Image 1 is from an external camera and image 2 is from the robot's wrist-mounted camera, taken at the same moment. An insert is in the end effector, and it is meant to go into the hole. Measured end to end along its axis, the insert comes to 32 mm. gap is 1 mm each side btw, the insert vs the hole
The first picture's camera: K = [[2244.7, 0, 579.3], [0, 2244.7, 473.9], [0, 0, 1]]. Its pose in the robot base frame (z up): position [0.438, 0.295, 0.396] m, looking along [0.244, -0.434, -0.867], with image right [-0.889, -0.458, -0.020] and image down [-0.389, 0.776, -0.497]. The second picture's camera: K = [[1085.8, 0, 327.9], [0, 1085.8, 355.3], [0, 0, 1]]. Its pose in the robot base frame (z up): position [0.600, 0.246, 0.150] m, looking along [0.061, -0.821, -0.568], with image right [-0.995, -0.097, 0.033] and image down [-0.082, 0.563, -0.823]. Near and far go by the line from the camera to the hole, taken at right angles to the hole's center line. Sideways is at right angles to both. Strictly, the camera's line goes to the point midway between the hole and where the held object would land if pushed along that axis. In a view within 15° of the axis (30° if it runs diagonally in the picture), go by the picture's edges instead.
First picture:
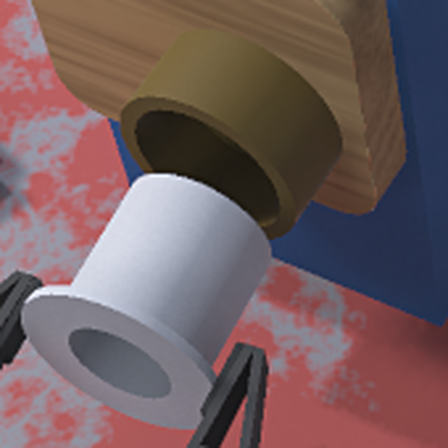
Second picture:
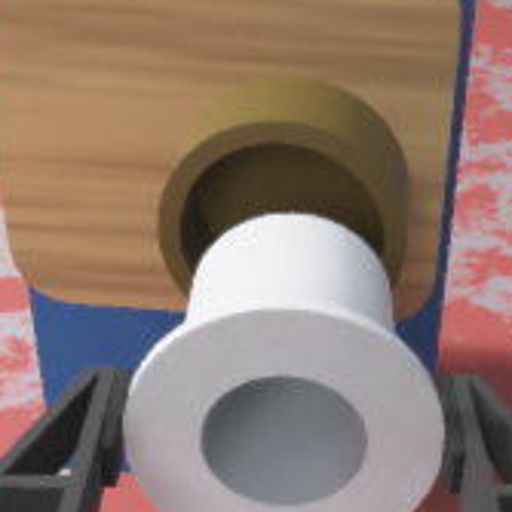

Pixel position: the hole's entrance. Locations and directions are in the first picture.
[207, 170]
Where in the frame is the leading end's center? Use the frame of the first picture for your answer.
[201, 226]
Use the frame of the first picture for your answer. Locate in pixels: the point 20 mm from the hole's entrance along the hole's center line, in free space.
[148, 251]
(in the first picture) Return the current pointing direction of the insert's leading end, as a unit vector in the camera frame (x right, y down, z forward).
[0.37, -0.81, 0.45]
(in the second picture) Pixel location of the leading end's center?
[291, 302]
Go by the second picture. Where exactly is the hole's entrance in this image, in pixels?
[281, 239]
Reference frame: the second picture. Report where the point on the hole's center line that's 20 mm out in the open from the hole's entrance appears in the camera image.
[262, 312]
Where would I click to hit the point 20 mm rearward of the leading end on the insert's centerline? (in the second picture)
[287, 385]
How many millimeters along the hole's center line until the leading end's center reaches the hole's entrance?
8.1 mm
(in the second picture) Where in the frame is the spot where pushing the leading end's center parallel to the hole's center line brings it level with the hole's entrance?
[298, 274]
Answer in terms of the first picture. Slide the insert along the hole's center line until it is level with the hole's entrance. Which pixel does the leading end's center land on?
[224, 193]
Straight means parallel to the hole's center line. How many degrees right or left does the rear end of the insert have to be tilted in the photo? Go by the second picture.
4.7° left.
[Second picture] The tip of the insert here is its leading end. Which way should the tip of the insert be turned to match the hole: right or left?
Right
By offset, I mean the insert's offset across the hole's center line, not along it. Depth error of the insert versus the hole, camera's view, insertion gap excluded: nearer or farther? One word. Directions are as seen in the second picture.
farther
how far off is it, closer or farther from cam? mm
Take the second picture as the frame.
farther, 5.0 mm
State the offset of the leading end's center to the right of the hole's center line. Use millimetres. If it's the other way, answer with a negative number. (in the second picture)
3.5
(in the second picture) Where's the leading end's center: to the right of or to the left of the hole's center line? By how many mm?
3.5 mm right
